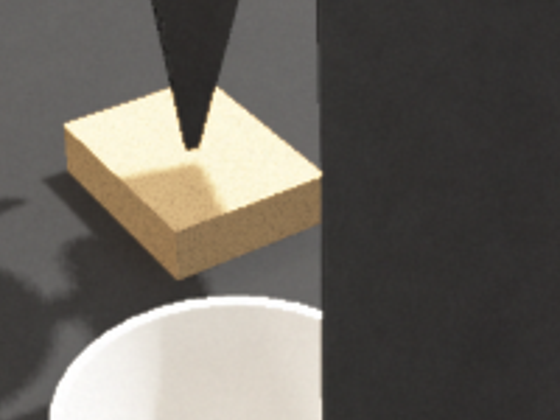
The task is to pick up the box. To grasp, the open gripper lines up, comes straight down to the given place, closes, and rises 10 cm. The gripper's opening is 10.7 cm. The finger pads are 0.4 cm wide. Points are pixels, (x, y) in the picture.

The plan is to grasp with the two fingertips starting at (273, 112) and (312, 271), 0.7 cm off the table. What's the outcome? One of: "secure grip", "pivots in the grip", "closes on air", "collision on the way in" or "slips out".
slips out
